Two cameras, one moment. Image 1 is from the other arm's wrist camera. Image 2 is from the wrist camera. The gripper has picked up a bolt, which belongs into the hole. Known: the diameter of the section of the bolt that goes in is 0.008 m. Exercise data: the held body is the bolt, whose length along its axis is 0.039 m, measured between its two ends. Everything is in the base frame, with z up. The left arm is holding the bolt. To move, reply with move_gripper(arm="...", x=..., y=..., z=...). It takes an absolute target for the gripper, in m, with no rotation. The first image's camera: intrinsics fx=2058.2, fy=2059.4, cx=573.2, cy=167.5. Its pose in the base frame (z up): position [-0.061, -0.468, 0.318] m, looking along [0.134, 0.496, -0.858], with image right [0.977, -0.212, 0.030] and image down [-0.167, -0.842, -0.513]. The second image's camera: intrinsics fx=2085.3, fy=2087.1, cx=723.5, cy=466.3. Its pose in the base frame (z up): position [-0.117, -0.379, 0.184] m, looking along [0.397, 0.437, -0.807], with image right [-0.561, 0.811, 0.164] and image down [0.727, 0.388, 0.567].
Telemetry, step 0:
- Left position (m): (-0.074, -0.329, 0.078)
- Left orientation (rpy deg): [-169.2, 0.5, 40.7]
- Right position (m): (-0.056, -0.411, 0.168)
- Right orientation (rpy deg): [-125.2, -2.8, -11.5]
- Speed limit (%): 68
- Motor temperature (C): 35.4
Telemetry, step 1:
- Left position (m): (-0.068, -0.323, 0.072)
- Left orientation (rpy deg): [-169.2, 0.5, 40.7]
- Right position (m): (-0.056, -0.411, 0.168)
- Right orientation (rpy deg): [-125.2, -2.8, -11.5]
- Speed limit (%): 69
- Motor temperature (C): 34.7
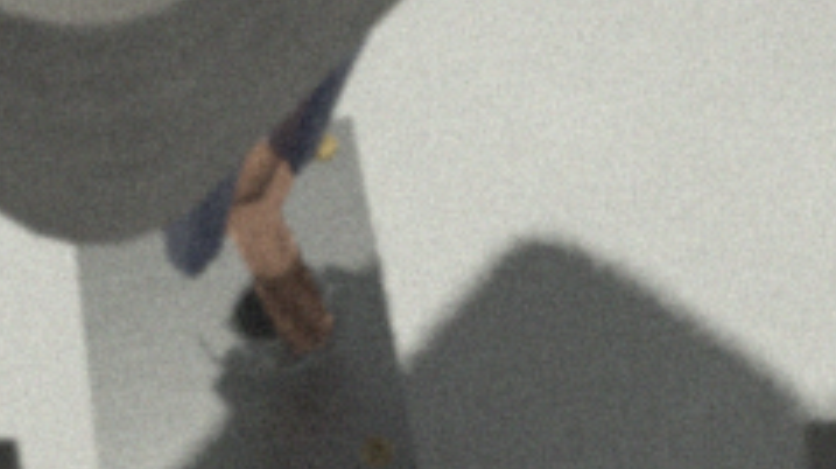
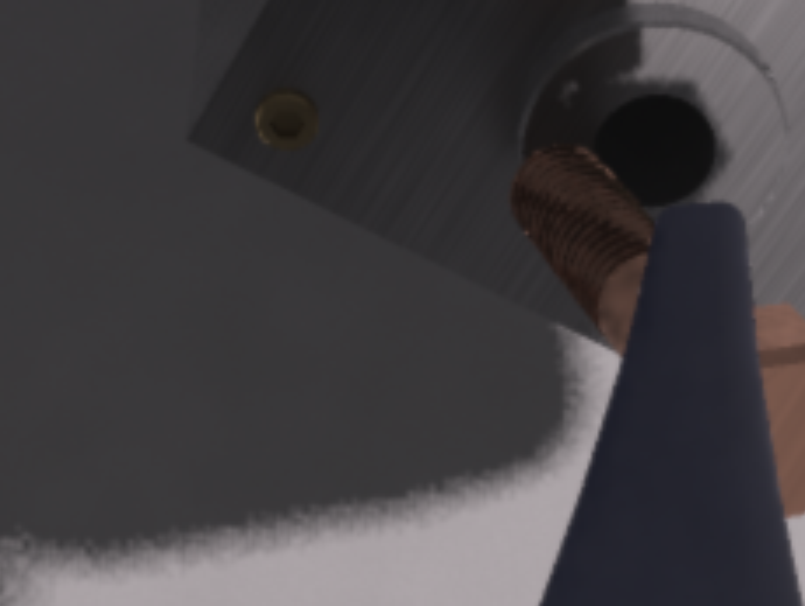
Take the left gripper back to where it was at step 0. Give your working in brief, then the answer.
Now at (-0.068, -0.323, 0.072)
Move by (-0.006, -0.006, 0.006)
x: -0.068 - 0.006 = -0.074
y: -0.323 - 0.006 = -0.329
z: 0.072 + 0.006 = 0.078
So: move_gripper(arm="left", x=-0.074, y=-0.329, z=0.078)
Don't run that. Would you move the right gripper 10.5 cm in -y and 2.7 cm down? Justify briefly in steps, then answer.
Now at (-0.056, -0.411, 0.168)
Move by (0.000, -0.105, -0.027)
x: -0.056 + 0.000 = -0.056
y: -0.411 - 0.105 = -0.516
z: 0.168 - 0.027 = 0.141
So: move_gripper(arm="right", x=-0.056, y=-0.516, z=0.141)
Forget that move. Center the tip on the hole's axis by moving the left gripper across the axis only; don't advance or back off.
move_gripper(arm="left", x=-0.074, y=-0.317, z=0.072)
